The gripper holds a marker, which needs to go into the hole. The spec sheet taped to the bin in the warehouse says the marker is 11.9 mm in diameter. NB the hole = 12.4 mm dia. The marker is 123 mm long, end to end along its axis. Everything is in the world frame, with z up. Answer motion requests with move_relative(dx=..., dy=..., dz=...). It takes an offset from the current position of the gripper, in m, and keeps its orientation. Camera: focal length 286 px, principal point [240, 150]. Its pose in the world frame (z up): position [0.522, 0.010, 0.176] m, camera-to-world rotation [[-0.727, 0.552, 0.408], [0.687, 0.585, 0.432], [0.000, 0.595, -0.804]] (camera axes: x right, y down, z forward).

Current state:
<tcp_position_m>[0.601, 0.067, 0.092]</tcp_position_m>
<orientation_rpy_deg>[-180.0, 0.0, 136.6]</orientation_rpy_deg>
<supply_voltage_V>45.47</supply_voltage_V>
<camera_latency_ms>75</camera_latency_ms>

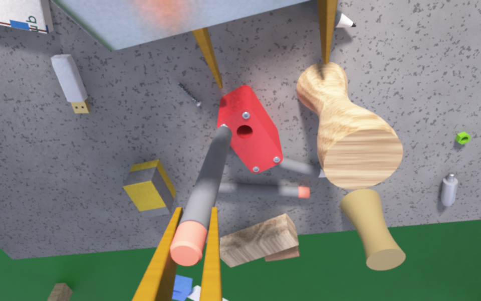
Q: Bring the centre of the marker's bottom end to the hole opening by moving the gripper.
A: move_relative(dx=-0.005, dy=0.015, dz=-0.003)

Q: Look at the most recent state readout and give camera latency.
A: 75 ms

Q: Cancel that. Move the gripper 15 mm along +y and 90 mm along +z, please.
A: move_relative(dx=0.000, dy=0.015, dz=0.090)
